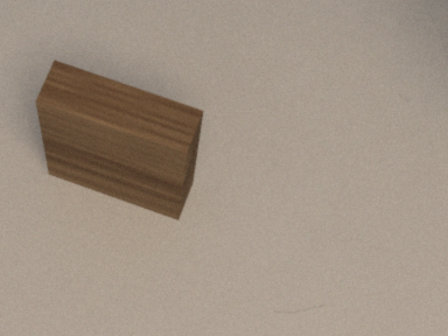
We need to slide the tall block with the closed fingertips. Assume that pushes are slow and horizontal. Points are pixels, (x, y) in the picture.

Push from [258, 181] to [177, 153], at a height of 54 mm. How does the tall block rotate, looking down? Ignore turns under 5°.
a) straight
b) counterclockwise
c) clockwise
a
